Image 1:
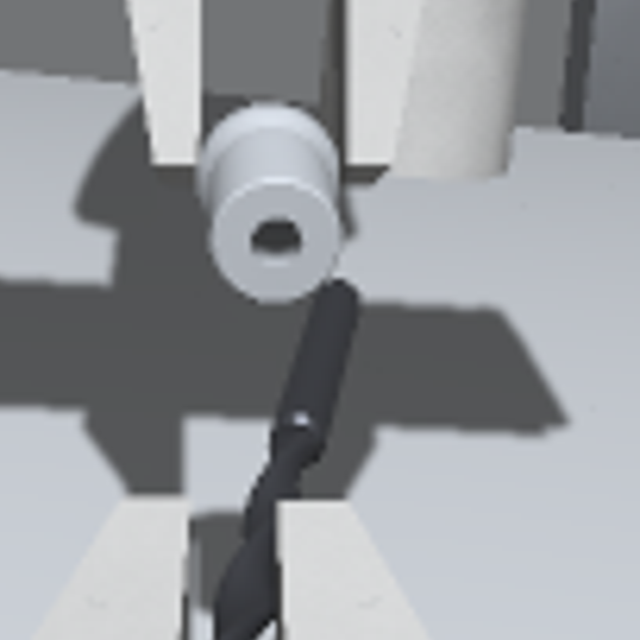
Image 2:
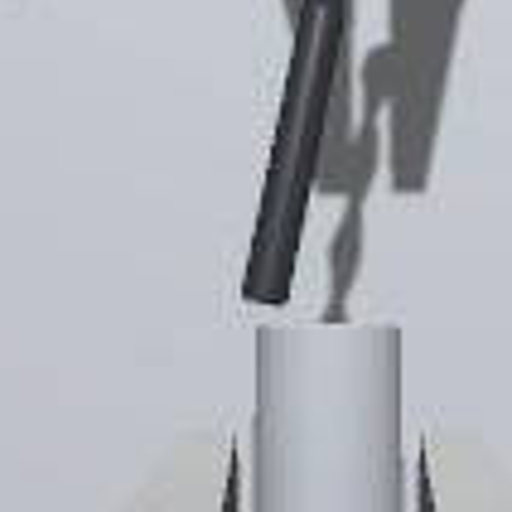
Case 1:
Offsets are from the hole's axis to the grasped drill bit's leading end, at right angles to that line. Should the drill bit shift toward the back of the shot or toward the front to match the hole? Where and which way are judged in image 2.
Toward the front

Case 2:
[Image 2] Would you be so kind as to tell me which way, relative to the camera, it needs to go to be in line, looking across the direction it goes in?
Toward the camera

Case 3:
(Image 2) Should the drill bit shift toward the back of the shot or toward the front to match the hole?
Toward the front

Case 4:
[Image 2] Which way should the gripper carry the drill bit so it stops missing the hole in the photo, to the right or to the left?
It should carry it to the right.

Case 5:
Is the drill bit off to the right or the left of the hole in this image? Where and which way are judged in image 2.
The left

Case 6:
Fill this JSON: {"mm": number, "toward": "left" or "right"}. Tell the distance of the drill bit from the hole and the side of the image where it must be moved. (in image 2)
{"mm": 6, "toward": "right"}

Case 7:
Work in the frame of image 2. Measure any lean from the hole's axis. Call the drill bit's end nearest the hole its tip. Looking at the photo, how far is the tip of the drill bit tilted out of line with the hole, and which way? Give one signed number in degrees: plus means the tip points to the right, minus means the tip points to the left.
-11°

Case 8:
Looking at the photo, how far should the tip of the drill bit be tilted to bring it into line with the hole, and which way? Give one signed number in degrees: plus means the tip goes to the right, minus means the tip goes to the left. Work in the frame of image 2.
11°

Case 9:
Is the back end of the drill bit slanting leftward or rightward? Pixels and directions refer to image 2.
It slants rightward.
